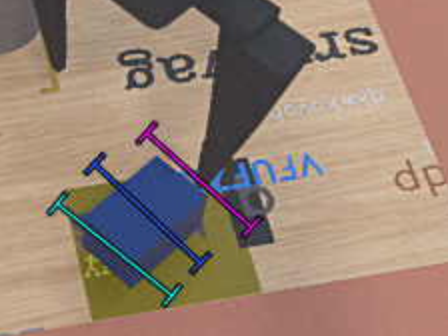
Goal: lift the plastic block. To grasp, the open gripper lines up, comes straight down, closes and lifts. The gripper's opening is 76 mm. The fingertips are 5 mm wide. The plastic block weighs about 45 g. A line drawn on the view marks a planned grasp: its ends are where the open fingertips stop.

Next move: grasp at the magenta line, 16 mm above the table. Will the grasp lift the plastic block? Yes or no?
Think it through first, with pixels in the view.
Open fingertips: (146, 133) and (251, 227)
Way in: clear.
Between the pads: nothing. They close 7 mm to the side of it.
Answer: No
